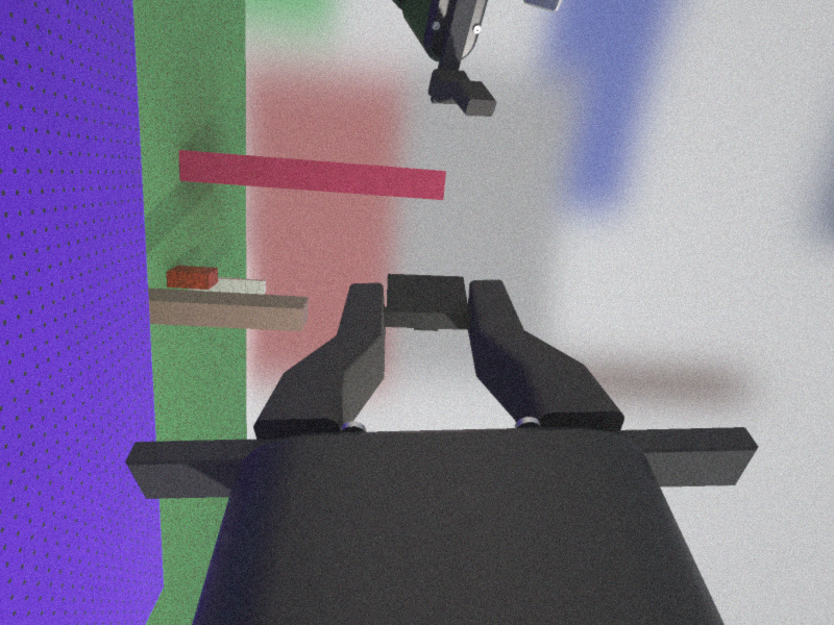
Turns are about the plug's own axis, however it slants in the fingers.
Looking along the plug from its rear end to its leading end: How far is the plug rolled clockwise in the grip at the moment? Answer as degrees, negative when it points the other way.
4
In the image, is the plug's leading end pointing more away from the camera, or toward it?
Away
